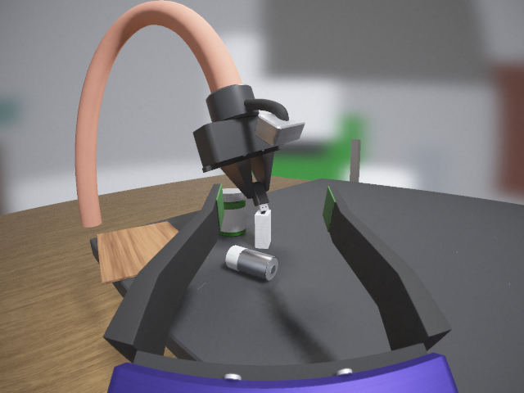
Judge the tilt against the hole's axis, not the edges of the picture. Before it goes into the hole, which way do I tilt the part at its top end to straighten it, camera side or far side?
Camera side

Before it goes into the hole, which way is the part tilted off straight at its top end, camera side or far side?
Far side

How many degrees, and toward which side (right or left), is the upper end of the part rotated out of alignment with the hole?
18° to the left

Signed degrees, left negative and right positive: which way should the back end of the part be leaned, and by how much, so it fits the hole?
+18°

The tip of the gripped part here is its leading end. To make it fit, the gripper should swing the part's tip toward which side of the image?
Left
